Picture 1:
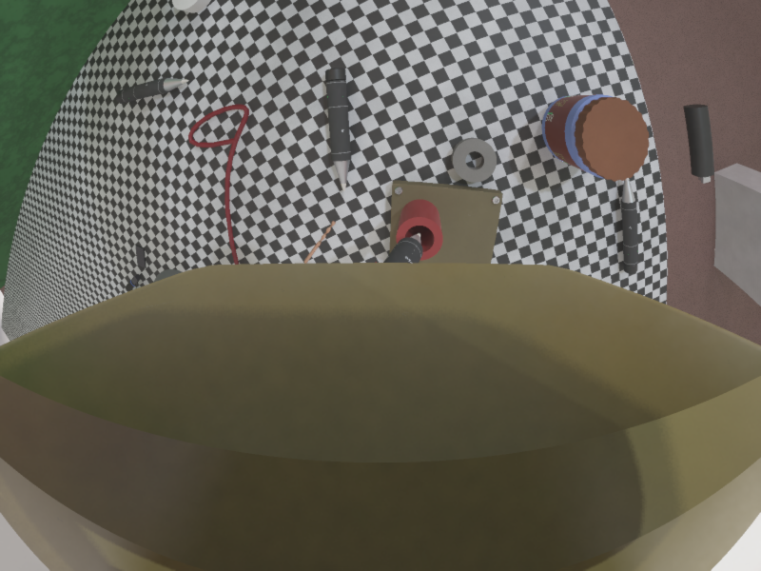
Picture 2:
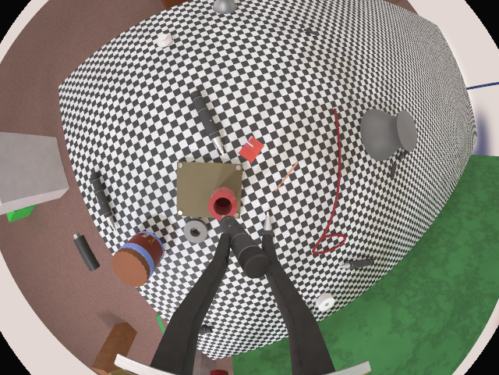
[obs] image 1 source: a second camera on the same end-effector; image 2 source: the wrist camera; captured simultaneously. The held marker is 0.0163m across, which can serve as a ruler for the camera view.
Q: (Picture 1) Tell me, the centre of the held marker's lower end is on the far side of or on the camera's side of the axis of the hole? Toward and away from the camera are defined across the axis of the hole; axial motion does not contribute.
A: Camera's side
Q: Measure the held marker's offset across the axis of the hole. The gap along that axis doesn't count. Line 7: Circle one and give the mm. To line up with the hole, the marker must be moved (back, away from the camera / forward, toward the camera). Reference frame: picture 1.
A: Back, away from the camera, 7.6 mm
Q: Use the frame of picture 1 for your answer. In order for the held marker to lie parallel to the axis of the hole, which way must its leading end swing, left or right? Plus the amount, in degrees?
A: Left, 11°
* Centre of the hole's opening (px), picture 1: (419, 239)
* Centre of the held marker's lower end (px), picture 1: (419, 234)
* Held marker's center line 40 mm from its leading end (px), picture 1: (403, 259)
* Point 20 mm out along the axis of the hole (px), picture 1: (419, 250)
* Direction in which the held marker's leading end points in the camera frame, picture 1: [0.31, -0.48, 0.82]
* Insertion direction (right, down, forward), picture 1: [0.12, -0.50, 0.86]
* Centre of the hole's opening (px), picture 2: (222, 206)
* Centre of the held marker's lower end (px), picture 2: (223, 215)
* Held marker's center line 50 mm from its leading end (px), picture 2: (234, 233)
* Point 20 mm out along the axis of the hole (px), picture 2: (222, 211)
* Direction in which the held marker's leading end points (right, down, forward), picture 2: [-0.31, -0.13, 0.94]
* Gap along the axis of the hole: 10.6 mm
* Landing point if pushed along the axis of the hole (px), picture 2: (223, 213)
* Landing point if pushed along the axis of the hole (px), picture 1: (419, 229)
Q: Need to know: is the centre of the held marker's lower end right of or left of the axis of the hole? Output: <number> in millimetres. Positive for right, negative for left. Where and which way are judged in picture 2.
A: 0.4
